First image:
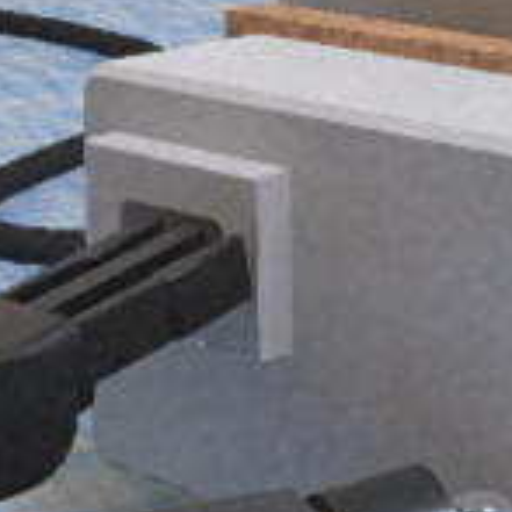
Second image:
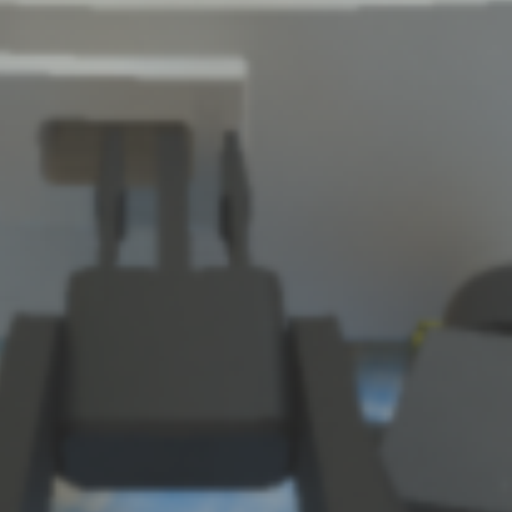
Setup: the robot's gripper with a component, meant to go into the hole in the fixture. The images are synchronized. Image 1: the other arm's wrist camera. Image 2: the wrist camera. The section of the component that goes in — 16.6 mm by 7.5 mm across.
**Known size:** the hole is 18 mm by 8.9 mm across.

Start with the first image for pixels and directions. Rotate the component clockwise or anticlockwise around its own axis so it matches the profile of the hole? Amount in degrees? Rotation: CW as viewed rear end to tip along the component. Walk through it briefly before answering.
Across its tip, its midline runs from [197, 224] to [208, 286]
Matched to the hole, that would run from [197, 224] to [208, 286]
So it's rolled about 0°
Answer: 0°
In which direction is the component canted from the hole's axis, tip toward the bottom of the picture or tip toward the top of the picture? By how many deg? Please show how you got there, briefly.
Tip at [202, 255]
20 mm back along its center line: [63, 329]
If it were straight, that would be at [58, 294]
The difference has a component of 34.9 px toward the bottom of the picture
At about 9.53 px/mm, that's 34.9 / 9.53 = 3.7 mm
Its rear end leans asin(3.7 / 20) = 11° that way, so its tip points toward the top of the picture
Answer: Up, 11°
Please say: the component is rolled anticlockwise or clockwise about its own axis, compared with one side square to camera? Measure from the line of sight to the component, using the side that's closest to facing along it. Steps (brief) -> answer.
Across its tip, its midline runs from [197, 224] to [208, 286]
Square to the camera, that would run from [187, 225] to [217, 285]
So it's rolled about 27° clockwise
Answer: Clockwise
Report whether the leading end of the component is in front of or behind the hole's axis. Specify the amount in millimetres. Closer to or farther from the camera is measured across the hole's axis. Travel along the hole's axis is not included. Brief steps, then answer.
The first image: tip at [202, 255], hole at [170, 247]
The second image: tip at [172, 155], hole at [115, 154]
Let g be the gap along the axis, d the offset away from the first image's camera, and s the offset downward in the first image
s ≈ 1.8 mm
In the first image it looks -3.2 mm out along the axis: 0.78 g + 0.62 d = -3.2
In the second image it looks 6.5 mm across the axis (right is positive): -0.9 d + 0.44 s = 6.5
Solving: g = 0.9 mm, d = -6.3 mm
Answer: In front, 6.3 mm
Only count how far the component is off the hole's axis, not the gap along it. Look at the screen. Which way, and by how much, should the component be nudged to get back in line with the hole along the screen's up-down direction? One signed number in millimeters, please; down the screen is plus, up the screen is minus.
-1.8 mm
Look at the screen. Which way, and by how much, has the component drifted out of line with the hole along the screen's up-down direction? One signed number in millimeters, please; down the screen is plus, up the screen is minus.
+1.8 mm
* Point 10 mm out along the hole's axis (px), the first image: [100, 265]
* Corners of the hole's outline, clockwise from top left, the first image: [119, 196], [223, 221], [224, 299], [120, 271]
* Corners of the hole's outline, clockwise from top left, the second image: [37, 117], [193, 121], [192, 188], [39, 184]
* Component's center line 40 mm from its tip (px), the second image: [175, 419]
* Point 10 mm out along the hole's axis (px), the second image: [110, 193]
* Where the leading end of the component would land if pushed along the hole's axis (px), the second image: [172, 152]
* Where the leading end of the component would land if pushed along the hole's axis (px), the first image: [209, 254]
